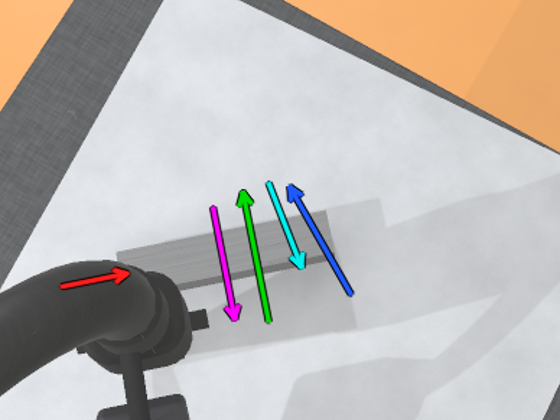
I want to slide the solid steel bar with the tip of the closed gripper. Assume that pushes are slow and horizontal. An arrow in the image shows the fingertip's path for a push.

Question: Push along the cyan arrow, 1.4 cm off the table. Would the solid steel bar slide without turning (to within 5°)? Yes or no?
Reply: No

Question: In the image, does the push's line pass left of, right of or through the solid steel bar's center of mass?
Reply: Right of it

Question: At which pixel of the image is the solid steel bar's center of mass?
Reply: [226, 255]

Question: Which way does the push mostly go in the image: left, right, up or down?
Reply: down

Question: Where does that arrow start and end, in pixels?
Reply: From [268, 183] to [301, 266]
